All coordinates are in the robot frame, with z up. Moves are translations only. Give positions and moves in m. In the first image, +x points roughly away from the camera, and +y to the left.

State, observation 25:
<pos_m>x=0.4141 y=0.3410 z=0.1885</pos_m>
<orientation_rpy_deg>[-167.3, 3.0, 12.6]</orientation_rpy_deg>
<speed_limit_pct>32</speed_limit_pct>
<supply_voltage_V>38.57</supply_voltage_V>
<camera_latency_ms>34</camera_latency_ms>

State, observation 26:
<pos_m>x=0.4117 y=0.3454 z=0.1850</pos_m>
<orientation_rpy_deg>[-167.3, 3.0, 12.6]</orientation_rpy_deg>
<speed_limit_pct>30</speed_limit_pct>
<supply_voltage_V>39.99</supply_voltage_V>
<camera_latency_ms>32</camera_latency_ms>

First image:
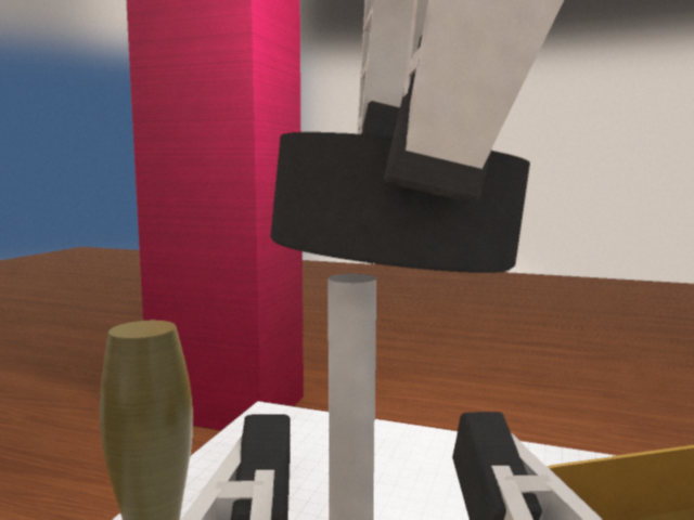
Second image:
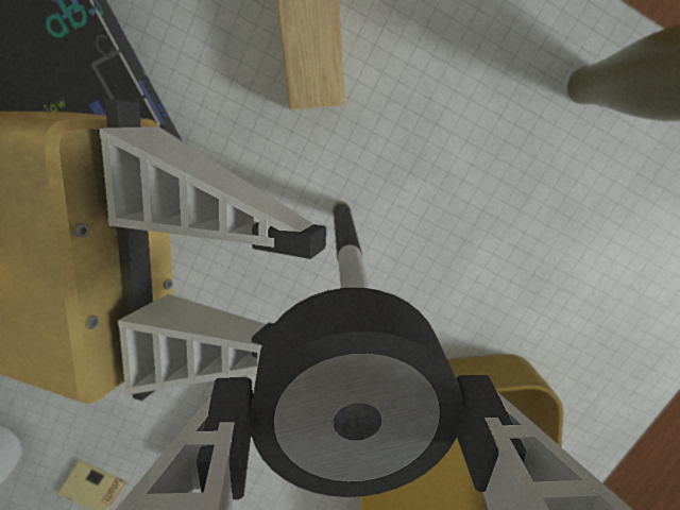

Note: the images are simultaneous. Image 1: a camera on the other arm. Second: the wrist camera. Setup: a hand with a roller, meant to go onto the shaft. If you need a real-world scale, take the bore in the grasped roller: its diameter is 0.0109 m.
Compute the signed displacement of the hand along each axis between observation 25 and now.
x=-0.0024 y=0.0044 z=-0.0035

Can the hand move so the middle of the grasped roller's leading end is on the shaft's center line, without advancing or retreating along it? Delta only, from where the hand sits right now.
x=0.0018 y=0.0079 z=0.0000
